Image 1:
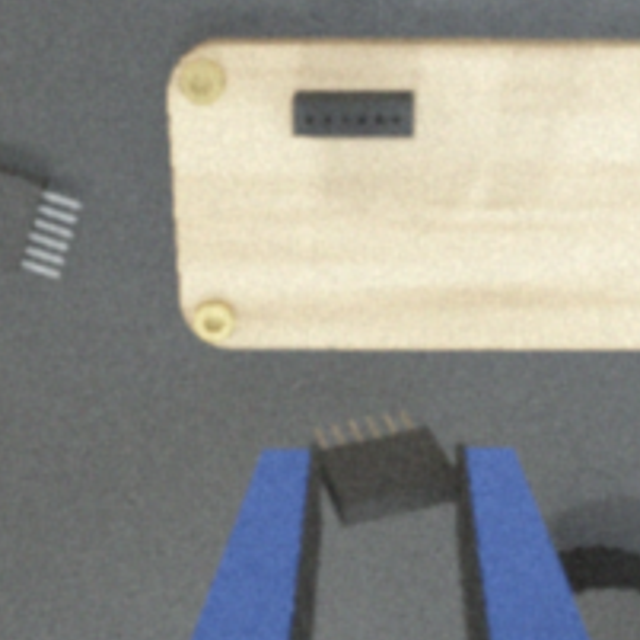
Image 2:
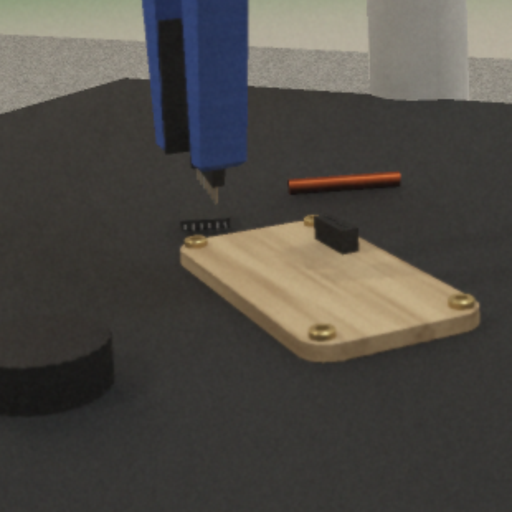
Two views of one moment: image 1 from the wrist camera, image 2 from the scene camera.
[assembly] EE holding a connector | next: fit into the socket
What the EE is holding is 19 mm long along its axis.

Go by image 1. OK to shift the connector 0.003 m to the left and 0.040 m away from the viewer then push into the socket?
Not yet. That move goes the wrong way. Tilt the connector's rear end 19 deg to the left and 3 deg toward the viewer, pivoting on its leading end. Move the connector 0.003 m to the left and 0.040 m toward the viewer. Then slide it straight in.
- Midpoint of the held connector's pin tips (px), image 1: [359, 421]
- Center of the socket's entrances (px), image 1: [353, 120]
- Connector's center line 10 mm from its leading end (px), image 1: [381, 463]
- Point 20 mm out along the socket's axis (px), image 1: [349, 165]
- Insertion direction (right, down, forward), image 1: [0.00, -0.32, 0.95]
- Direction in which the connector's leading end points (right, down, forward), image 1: [-0.32, -0.37, 0.87]
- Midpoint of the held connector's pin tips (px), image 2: [206, 190]
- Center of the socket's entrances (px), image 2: [335, 221]
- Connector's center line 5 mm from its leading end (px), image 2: [207, 175]
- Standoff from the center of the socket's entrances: 0.016 m
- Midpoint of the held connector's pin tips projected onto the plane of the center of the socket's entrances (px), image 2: [209, 245]
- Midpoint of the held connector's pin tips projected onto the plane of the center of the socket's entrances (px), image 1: [361, 366]
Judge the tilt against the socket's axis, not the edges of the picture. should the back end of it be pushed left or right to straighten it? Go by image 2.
left
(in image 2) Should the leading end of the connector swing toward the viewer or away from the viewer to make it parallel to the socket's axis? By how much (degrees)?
19 deg toward
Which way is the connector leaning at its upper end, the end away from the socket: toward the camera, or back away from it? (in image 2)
Toward the camera
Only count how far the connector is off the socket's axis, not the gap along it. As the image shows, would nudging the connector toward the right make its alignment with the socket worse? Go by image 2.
No
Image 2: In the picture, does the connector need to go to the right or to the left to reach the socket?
It needs to go to the right.
